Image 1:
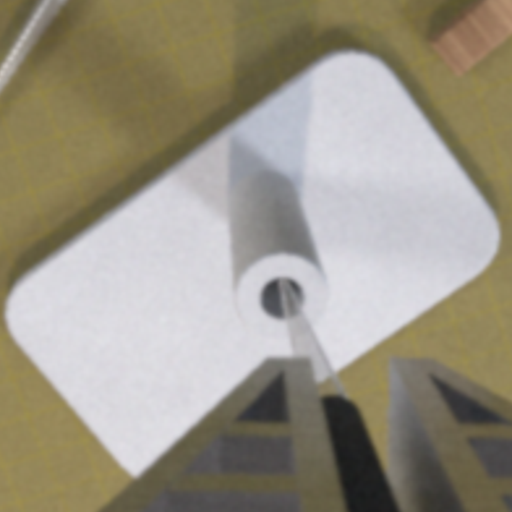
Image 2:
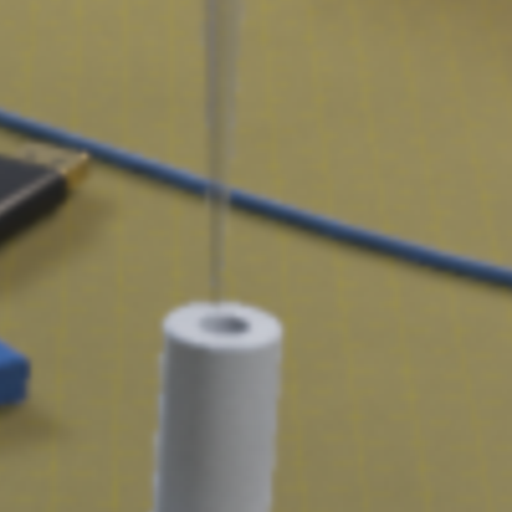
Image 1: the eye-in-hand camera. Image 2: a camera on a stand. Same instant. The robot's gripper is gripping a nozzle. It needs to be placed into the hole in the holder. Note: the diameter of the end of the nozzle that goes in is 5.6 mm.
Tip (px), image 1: (283, 280)
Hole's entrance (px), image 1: (282, 298)
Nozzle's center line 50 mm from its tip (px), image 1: (336, 438)
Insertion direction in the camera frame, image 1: [-0.02, -0.22, 0.97]
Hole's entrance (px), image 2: (223, 324)
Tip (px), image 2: (216, 308)
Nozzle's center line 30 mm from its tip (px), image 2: (221, 76)
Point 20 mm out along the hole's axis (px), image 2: (233, 172)
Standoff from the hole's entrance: 3.7 mm
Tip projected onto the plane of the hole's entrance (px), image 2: (214, 337)
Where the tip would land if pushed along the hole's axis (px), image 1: (281, 271)

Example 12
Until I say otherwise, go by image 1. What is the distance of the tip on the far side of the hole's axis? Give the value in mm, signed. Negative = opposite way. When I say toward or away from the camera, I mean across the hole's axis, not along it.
-4.2

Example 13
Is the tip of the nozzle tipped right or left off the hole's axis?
Left

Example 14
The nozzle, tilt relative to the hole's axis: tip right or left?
Left

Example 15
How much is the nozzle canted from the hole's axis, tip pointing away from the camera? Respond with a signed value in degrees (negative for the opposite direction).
0.9

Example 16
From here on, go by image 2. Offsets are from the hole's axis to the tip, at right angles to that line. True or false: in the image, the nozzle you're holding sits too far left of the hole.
True

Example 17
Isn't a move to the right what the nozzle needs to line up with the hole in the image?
Yes
